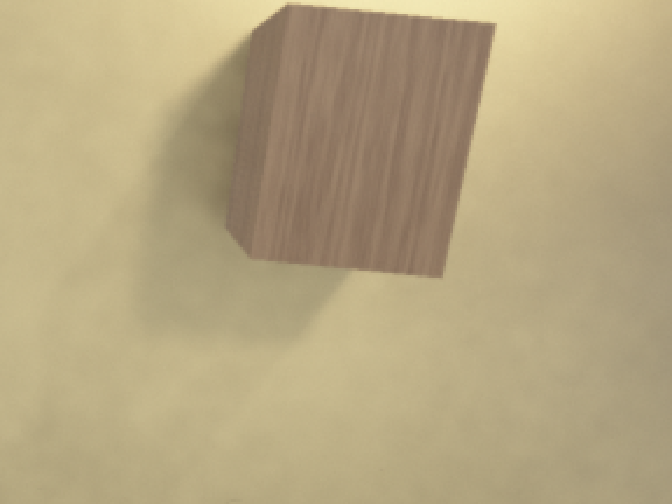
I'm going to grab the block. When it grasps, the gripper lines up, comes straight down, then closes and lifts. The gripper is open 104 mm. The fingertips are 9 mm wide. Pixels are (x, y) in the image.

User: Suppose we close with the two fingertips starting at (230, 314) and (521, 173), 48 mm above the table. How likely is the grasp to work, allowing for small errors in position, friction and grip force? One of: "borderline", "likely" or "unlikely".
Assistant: unlikely
